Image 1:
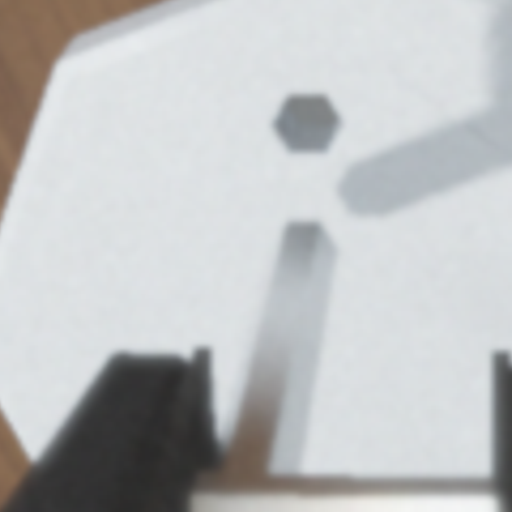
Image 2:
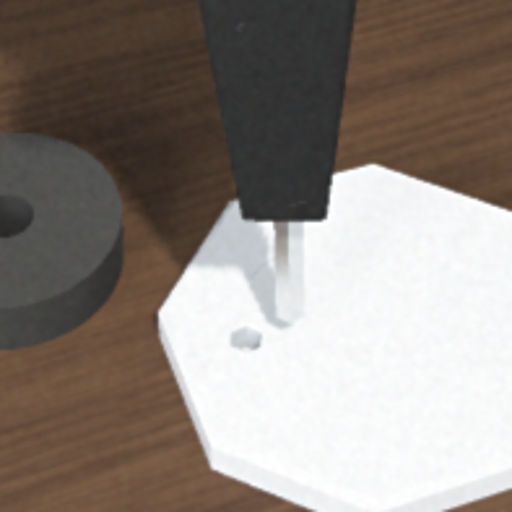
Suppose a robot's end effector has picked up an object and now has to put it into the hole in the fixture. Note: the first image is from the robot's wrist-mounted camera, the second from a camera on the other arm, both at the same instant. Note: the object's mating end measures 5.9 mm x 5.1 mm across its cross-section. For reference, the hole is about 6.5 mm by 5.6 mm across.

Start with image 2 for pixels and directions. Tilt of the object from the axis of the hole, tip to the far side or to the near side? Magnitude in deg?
near side, 1°
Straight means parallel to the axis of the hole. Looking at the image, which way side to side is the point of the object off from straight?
Right
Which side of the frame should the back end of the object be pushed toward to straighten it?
Right
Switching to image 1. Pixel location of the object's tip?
(304, 246)
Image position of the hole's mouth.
(308, 125)
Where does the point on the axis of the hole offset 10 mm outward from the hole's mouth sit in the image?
(296, 171)
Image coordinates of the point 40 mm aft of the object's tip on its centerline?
(251, 490)
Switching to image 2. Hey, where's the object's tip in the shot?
(291, 311)
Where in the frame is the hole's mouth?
(246, 337)
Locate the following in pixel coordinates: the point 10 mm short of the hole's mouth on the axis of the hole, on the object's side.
(247, 303)
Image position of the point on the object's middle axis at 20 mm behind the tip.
(289, 236)
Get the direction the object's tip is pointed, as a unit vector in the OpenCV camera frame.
[0.00, 0.74, 0.68]
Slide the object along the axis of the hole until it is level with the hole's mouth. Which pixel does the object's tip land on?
(289, 338)
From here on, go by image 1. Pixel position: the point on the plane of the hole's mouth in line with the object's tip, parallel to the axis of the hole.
(313, 208)
